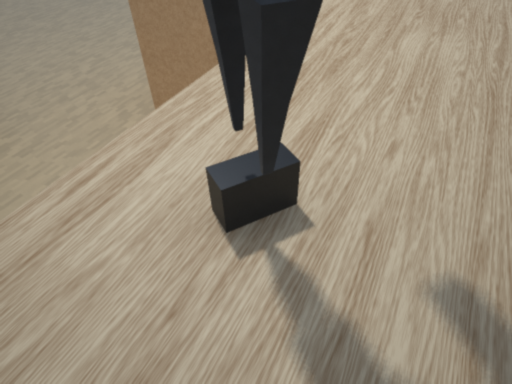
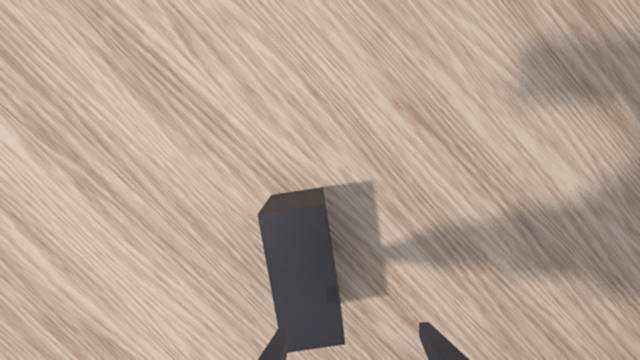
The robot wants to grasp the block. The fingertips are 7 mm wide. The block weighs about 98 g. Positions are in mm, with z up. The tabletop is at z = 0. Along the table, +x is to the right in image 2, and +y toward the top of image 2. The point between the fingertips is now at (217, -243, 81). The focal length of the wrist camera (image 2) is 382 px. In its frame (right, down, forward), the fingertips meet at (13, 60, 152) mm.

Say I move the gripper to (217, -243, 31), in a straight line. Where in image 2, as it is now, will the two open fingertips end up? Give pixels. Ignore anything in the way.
(296, 282) and (394, 278)

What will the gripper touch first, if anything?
The block
